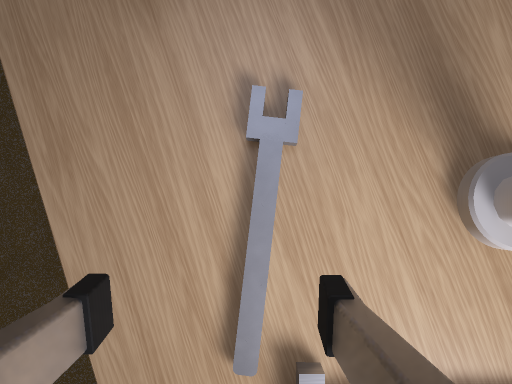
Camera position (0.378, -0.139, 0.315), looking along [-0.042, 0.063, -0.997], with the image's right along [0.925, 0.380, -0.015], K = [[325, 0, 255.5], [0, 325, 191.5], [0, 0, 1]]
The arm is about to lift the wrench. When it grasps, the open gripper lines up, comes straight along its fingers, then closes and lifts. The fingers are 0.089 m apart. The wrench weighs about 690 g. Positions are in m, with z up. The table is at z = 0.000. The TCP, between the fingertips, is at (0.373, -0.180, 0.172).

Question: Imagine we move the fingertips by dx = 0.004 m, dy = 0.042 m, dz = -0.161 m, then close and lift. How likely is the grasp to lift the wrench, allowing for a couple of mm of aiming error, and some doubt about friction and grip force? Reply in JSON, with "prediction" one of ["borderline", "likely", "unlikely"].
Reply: {"prediction": "borderline"}
